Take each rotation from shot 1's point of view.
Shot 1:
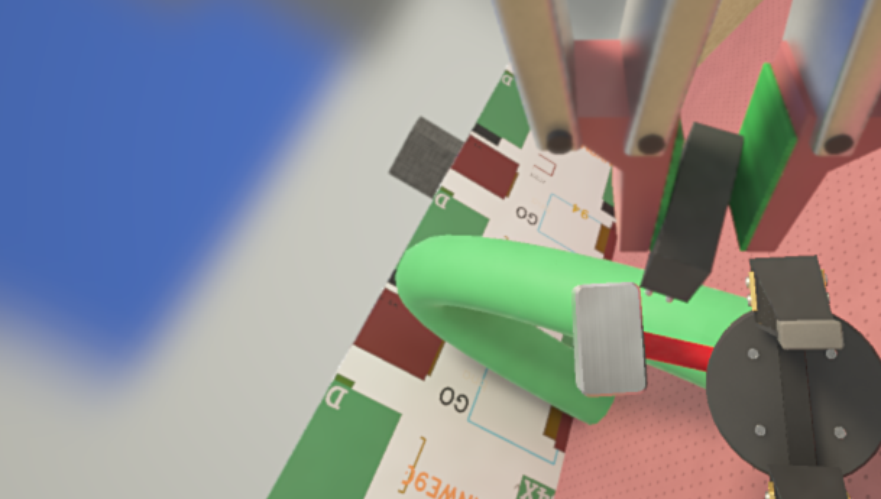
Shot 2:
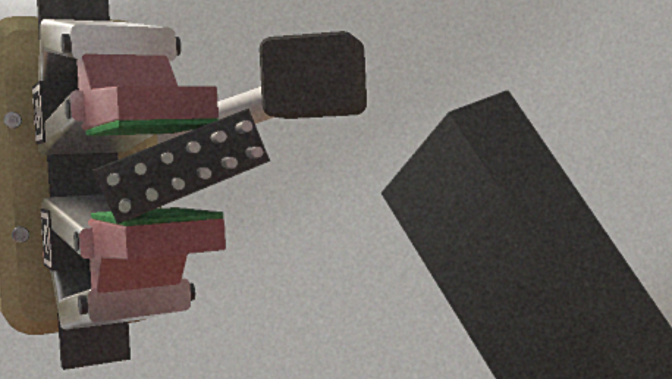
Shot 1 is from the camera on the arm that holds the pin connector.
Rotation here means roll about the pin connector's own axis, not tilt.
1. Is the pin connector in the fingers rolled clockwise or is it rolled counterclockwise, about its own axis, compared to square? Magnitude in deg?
19.6° clockwise
